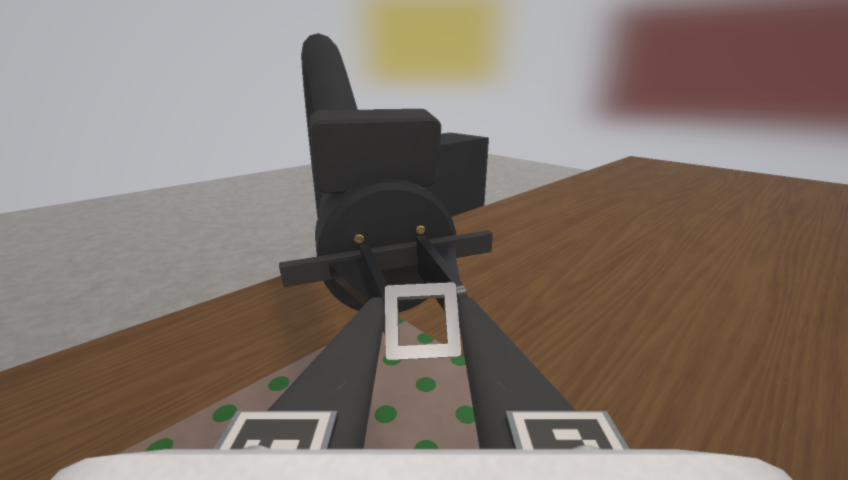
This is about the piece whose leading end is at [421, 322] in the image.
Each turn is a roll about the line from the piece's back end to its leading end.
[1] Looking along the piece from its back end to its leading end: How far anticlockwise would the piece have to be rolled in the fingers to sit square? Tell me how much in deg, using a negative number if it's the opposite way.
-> -3
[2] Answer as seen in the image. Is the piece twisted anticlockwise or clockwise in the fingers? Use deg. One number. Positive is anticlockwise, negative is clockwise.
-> +3
